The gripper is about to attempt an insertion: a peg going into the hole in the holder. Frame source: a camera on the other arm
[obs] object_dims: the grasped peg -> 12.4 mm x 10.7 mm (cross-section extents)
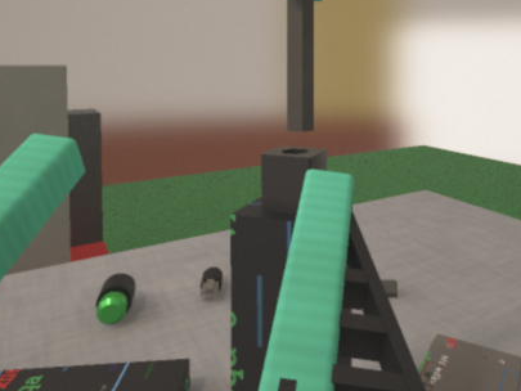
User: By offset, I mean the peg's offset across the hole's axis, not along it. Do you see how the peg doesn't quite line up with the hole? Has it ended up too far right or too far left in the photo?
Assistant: It's ended up too far right.
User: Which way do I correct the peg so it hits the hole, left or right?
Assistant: left
